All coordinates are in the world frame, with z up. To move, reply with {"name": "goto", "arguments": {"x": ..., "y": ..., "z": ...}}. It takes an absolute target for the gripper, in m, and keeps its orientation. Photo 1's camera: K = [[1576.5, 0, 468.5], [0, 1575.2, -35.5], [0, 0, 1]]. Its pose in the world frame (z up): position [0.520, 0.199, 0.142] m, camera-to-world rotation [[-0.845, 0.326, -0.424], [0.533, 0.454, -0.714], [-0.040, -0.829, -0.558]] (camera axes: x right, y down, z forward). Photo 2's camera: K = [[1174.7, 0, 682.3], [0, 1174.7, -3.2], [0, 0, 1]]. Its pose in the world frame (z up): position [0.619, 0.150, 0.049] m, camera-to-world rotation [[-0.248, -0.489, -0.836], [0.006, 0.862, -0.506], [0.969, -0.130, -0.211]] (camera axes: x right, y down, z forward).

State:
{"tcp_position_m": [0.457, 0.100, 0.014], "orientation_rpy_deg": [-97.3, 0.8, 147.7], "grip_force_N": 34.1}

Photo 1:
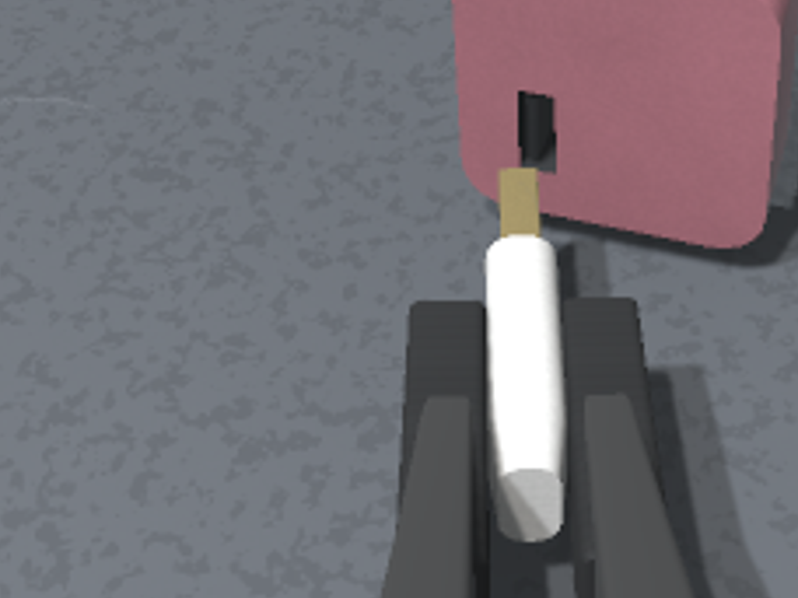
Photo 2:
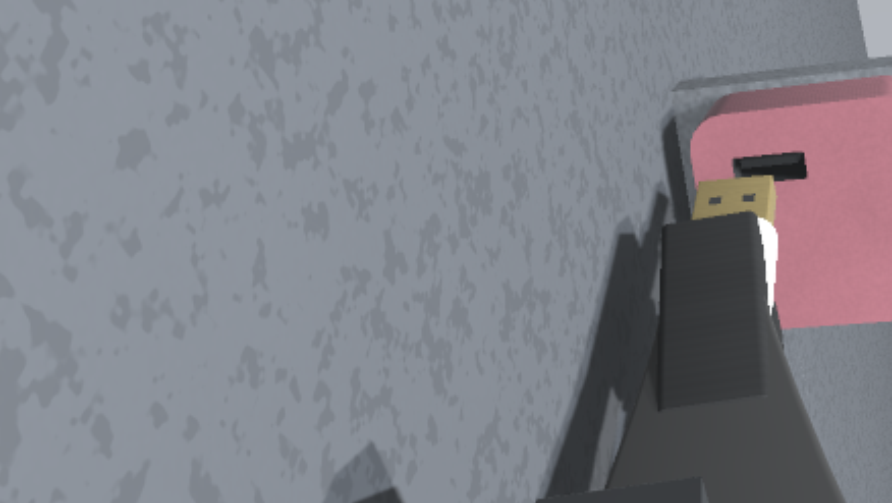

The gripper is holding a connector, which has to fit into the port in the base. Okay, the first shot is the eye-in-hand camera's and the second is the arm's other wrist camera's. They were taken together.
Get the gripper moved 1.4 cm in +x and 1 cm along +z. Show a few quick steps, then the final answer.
Now at [0.457, 0.100, 0.014]
Move by [0.014, 0.000, 0.010]
x: 0.457 + 0.014 = 0.471
y: 0.100 + 0.000 = 0.100
z: 0.014 + 0.010 = 0.024
Answer: {"name": "goto", "arguments": {"x": 0.471, "y": 0.100, "z": 0.024}}
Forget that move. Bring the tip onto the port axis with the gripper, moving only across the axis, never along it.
{"name": "goto", "arguments": {"x": 0.457, "y": 0.100, "z": 0.018}}
